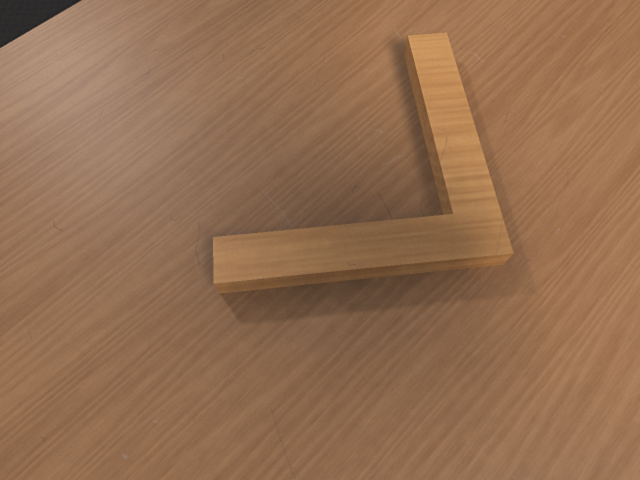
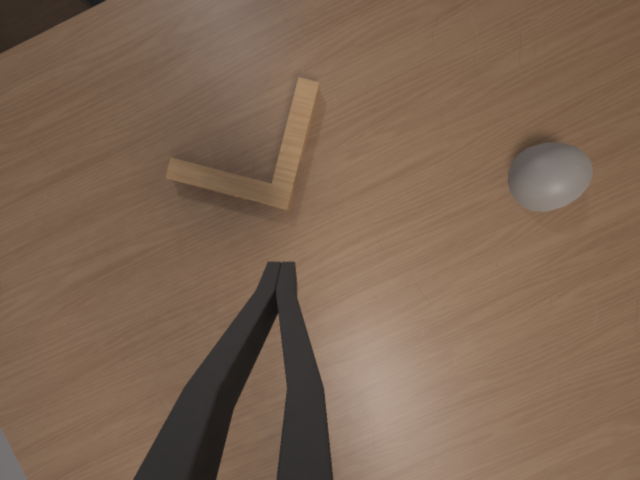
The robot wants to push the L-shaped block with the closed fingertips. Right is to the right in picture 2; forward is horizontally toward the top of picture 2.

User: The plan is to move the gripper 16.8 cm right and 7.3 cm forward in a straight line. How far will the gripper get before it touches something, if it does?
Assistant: All the way
